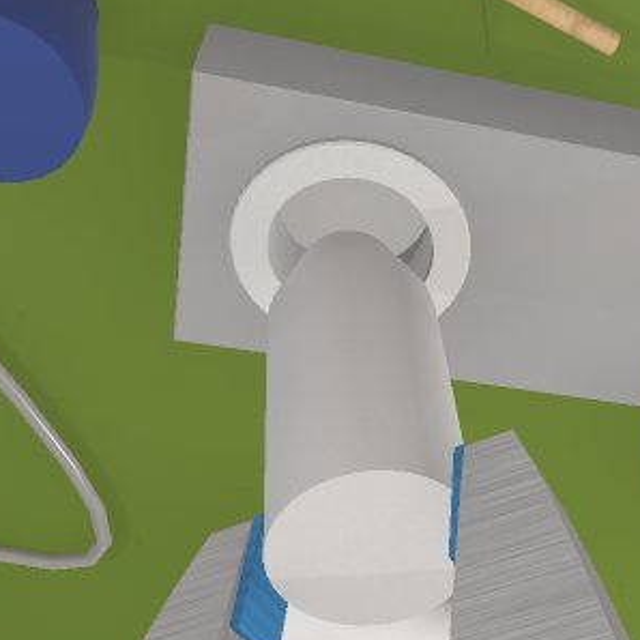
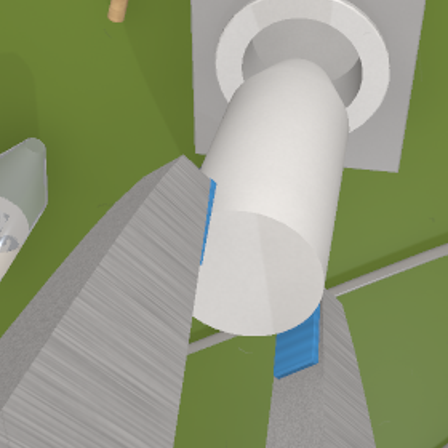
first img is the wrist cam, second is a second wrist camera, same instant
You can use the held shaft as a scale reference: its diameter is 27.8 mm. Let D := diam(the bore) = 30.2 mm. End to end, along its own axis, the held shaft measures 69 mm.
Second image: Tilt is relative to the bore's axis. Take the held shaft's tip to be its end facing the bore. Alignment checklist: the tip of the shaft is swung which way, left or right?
right
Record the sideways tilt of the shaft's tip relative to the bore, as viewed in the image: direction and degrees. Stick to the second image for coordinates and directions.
Right, 3.4°
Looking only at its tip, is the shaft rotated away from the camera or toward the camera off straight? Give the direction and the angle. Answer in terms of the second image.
Away from the camera, 4.3°
